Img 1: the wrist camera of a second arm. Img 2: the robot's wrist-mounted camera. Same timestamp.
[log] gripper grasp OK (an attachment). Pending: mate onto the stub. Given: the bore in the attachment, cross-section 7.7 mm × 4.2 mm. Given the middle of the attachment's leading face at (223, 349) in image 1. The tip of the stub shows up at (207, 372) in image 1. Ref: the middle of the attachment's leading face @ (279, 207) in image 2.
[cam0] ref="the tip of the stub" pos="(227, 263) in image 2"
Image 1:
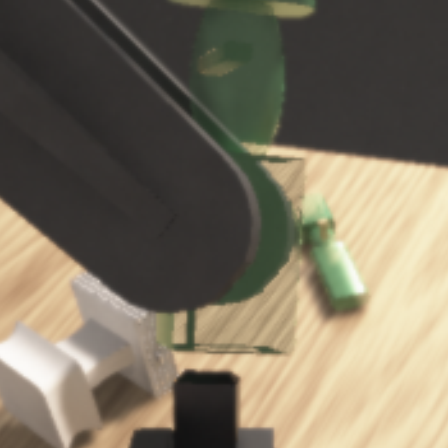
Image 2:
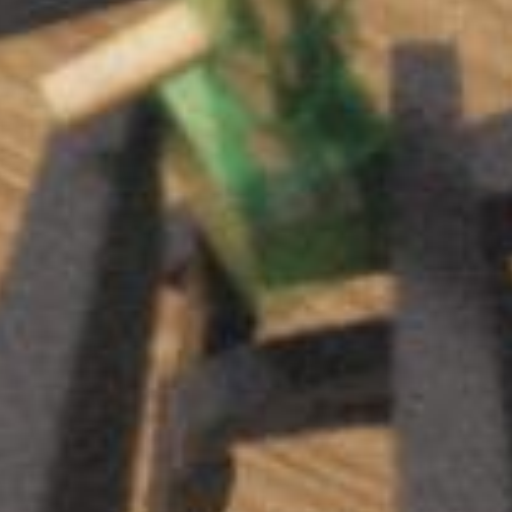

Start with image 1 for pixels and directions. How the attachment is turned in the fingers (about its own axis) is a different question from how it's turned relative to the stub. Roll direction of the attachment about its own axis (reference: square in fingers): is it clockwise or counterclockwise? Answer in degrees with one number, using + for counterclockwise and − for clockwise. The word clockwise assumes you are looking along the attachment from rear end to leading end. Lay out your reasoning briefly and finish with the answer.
Across its leading end, its midline runs from (163, 347) to (281, 350)
Square in the fingers, that would run from (165, 344) to (283, 353)
So it's rolled about 30° counterclockwise
=> 30
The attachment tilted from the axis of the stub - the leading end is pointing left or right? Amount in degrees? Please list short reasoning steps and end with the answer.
Leading end at (223, 349)
30 mm back along its center line: (238, 65)
If it were straight, that would be at (224, 61)
The difference has a component of 14.1 px right
At about 9.7 px/mm, that's 14.1 / 9.7 = 1.5 mm
Its rear end leans asin(1.5 / 30) = 3° that way, so its leading end points left
=> left, 3°
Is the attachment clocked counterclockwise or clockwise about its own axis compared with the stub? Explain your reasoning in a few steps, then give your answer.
Across its leading end, its midline runs from (163, 347) to (281, 350)
Matched to the stub, that would run from (163, 345) to (284, 353)
So it's rolled about 22° counterclockwise
=> counterclockwise
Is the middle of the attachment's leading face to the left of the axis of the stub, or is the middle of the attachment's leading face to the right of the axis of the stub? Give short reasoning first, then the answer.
Leading end at (223, 349), stub at (207, 372)
Gap along the axis ≈ 3.5 mm
Pushed straight on, it lands at (223, 380)
Its miss has a component of 16.7 px right
Scale that way ≈ 8.93 px/mm
Offset = 16.7 / 8.93 = 1.9 mm
=> right
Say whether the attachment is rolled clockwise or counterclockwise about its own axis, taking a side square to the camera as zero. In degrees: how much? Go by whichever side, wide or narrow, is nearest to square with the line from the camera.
counterclockwise, 16°
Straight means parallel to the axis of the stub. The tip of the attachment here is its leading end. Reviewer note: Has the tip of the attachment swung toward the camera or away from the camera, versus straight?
The tip has swung 7° toward the camera.
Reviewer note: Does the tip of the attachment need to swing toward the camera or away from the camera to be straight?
The tip needs to swing 7° away from the camera.
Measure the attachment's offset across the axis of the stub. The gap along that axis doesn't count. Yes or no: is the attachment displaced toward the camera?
Yes
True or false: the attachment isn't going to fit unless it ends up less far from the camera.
False
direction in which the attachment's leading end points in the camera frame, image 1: [-0.06, 0.98, 0.17]
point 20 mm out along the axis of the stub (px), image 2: (246, 160)
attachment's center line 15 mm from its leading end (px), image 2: (267, 121)
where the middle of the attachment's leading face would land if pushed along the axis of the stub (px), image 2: (275, 224)
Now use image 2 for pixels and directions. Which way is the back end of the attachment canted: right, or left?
It's canted left.
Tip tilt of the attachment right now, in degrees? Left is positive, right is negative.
-7°
